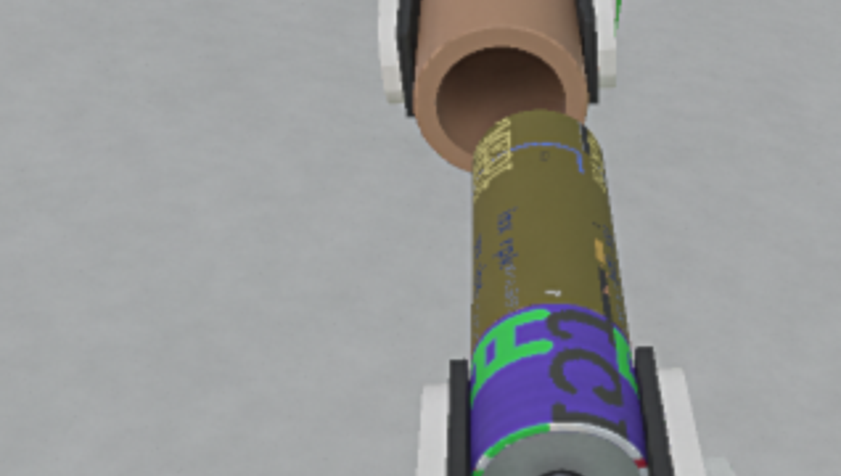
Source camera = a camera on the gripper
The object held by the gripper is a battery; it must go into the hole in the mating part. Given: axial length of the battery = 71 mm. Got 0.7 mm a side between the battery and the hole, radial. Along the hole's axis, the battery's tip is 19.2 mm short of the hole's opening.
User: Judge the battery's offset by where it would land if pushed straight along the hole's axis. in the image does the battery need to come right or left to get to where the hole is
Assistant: left

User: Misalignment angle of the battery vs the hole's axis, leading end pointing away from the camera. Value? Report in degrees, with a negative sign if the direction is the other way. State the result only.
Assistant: 0

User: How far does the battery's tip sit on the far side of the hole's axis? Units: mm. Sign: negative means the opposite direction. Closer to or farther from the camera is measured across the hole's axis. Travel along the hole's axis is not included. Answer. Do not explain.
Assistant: 0.4

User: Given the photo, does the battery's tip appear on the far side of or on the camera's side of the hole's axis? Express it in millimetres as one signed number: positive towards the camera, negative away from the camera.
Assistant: -0.4
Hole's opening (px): (501, 105)
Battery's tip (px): (537, 166)
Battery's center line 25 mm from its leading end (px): (544, 259)
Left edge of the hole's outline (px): (435, 108)
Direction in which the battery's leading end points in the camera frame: [-0.03, -0.60, 0.80]
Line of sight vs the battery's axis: 33°
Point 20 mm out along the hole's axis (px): (502, 168)
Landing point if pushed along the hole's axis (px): (533, 105)
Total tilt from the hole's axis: 0°
